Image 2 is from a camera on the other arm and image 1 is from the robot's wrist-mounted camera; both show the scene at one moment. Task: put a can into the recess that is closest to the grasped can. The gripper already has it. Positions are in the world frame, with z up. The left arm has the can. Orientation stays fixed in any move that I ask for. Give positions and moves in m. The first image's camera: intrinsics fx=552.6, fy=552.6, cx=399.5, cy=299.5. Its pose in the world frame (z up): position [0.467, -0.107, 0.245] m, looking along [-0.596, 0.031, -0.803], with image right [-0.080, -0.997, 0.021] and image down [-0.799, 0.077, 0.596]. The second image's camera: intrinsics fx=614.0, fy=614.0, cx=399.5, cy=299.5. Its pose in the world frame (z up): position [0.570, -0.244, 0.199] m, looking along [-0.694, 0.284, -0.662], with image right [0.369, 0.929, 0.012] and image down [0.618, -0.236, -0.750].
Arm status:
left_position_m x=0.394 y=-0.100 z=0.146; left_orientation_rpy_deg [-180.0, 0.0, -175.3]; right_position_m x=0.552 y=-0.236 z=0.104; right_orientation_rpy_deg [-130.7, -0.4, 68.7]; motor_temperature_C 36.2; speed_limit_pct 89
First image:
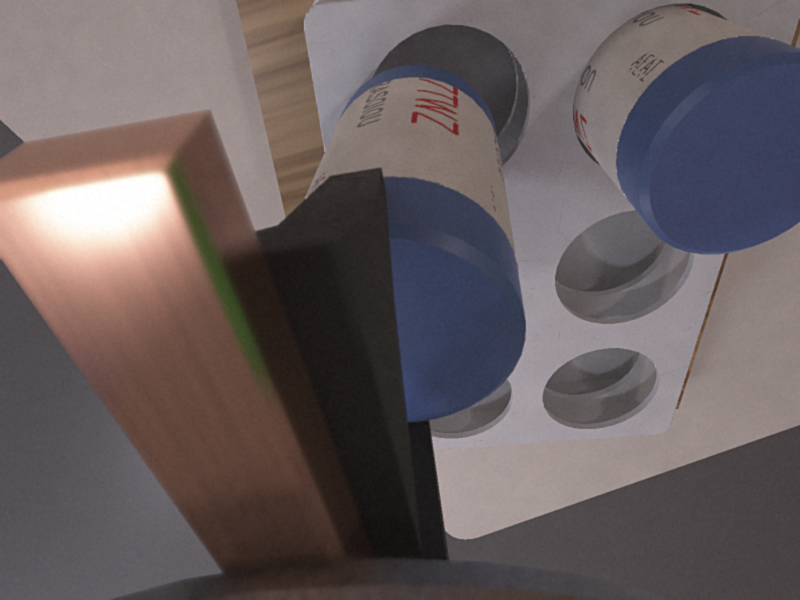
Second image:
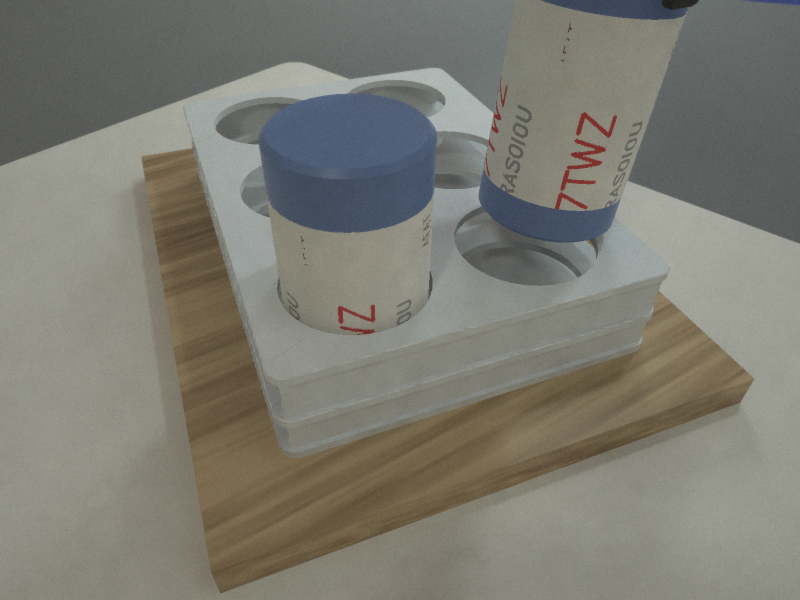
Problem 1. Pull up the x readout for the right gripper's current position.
0.552 m
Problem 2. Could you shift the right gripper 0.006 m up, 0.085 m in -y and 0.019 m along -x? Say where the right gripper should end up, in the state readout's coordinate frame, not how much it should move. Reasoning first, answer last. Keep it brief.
Now at x=0.552 y=-0.236 z=0.104
Move by x=-0.019 y=-0.085 z=0.006
x: 0.552 - 0.019 = 0.533
y: -0.236 - 0.085 = -0.321
z: 0.104 + 0.006 = 0.110
So: x=0.533 y=-0.321 z=0.110
